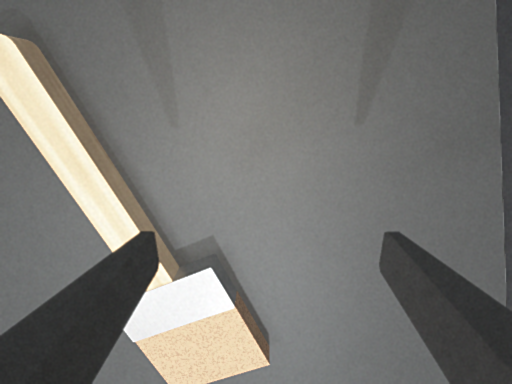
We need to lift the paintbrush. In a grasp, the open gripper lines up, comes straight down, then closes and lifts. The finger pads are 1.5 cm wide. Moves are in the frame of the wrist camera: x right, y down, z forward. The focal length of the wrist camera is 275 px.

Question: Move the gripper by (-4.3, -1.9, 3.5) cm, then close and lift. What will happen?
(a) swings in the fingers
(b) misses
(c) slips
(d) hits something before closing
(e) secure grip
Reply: d
